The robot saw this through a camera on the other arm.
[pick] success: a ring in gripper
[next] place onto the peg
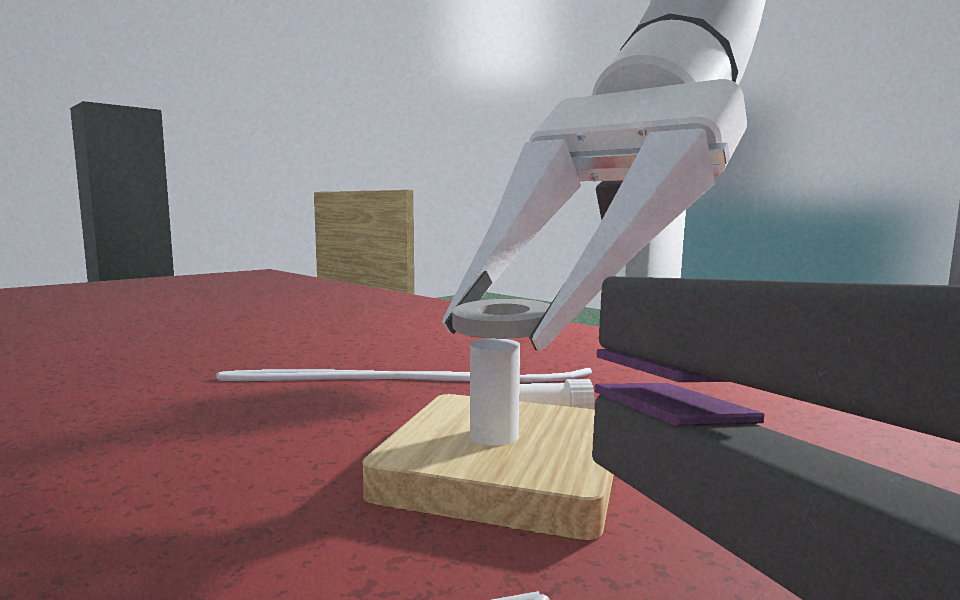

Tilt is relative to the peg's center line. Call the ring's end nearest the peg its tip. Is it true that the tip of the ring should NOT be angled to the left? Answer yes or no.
no
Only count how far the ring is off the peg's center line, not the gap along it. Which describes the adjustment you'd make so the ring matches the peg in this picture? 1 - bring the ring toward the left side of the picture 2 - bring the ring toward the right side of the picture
1
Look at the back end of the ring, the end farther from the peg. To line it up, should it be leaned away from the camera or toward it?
Away
